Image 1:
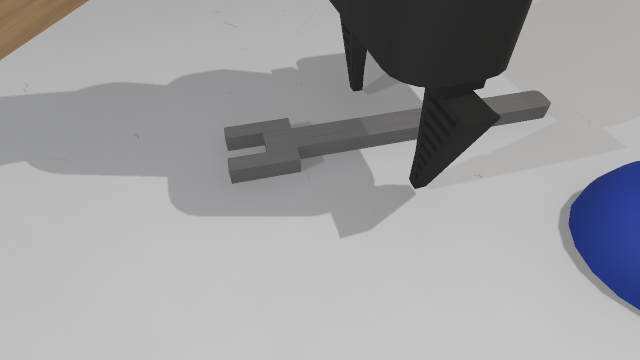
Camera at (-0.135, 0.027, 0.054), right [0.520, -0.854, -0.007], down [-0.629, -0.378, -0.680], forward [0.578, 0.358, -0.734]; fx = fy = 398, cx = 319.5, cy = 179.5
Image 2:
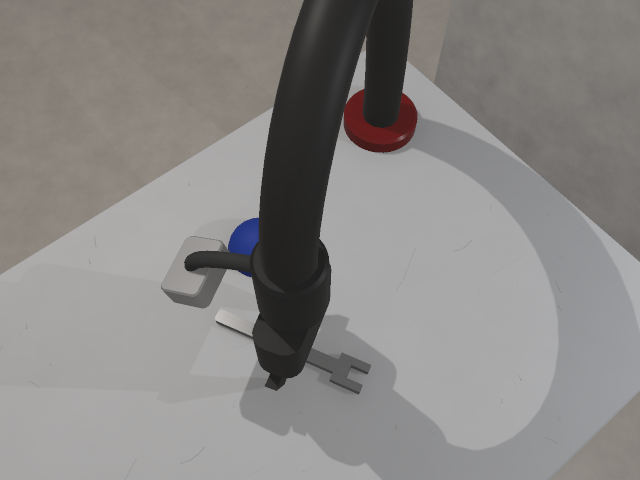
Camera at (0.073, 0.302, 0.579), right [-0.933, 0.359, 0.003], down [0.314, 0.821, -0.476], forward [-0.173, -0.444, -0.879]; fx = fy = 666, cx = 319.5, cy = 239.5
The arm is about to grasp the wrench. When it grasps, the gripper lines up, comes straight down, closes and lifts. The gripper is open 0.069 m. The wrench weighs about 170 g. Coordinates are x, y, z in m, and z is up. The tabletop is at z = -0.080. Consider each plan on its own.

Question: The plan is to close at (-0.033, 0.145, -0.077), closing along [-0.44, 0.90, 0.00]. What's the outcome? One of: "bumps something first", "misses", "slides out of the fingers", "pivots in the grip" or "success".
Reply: bumps something first

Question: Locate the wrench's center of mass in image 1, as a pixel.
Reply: (380, 129)

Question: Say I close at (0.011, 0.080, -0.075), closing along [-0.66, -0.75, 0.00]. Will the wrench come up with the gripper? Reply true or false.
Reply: true

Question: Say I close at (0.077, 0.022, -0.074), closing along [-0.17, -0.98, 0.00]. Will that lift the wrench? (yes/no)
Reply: no

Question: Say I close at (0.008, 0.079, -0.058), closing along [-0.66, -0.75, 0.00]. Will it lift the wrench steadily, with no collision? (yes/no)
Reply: no

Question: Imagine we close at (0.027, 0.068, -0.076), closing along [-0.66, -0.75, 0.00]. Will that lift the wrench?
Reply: Yes.

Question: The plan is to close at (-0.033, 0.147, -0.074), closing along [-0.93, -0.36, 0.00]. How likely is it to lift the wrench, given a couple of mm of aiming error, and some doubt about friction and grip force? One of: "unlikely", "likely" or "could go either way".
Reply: unlikely

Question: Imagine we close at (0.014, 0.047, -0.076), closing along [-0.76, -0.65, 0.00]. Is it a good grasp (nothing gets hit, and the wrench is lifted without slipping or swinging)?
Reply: Yes

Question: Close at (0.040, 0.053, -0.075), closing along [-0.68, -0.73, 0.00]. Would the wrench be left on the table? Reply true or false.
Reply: false

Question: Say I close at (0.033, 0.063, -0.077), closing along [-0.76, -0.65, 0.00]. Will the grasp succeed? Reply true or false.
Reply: true
